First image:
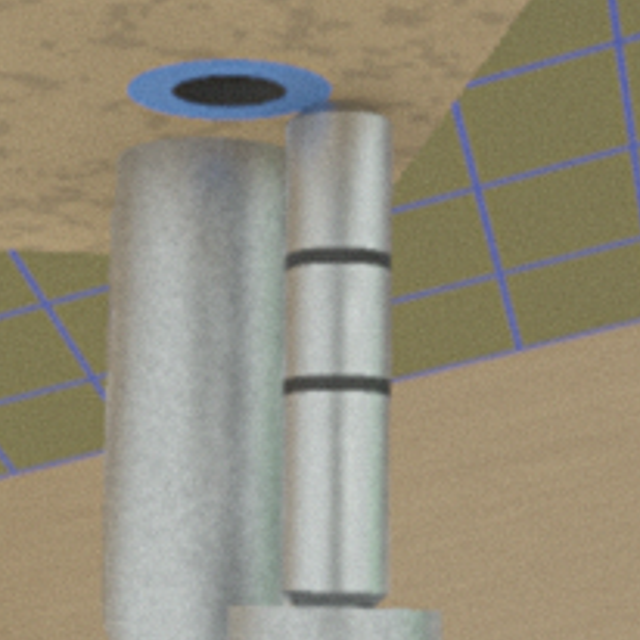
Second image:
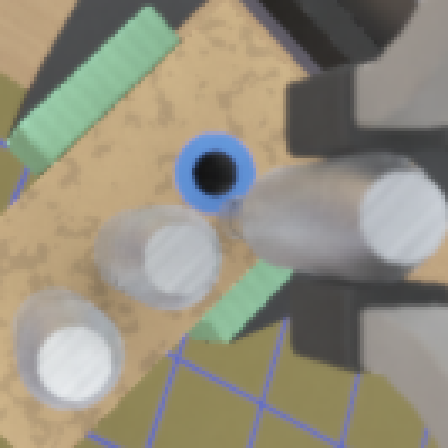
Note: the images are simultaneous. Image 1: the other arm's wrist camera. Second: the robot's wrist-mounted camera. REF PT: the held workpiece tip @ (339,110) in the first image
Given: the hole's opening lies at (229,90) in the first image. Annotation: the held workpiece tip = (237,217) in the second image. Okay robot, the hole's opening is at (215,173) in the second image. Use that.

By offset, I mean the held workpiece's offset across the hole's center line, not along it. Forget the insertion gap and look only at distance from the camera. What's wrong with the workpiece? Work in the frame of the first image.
Too far from the camera.

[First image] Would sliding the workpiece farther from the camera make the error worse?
Yes

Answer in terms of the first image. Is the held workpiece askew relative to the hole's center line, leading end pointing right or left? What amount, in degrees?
0°
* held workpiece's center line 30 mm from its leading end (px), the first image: (334,608)
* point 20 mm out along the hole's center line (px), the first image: (222,426)
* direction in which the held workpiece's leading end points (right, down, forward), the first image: [0.02, -0.99, 0.10]
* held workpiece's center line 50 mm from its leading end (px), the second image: (342,217)
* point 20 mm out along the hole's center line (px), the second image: (246,166)
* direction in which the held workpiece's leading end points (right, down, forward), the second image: [-0.17, 0.01, 0.99]
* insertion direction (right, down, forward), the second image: [-0.17, 0.02, 0.99]
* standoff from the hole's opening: 0 mm
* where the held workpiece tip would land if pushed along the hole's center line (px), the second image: (236,217)
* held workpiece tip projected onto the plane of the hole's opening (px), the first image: (339,104)
